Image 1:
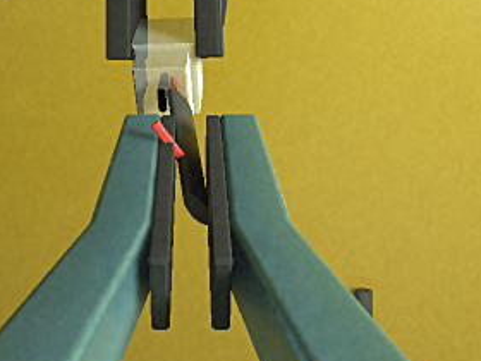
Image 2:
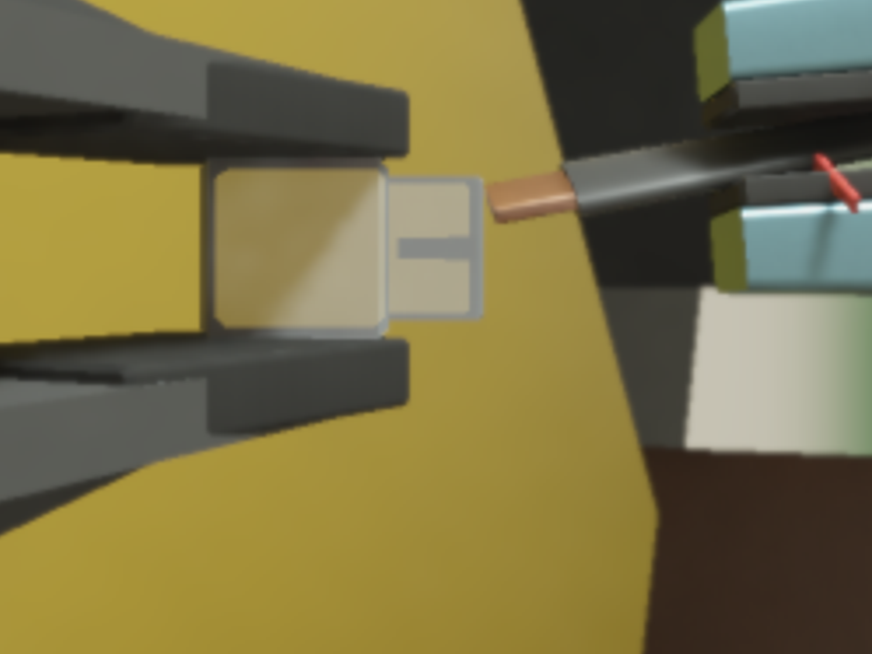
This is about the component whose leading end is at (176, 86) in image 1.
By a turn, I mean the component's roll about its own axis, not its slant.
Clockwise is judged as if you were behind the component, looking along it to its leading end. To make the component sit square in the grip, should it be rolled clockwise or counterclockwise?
clockwise

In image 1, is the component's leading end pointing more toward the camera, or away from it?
away
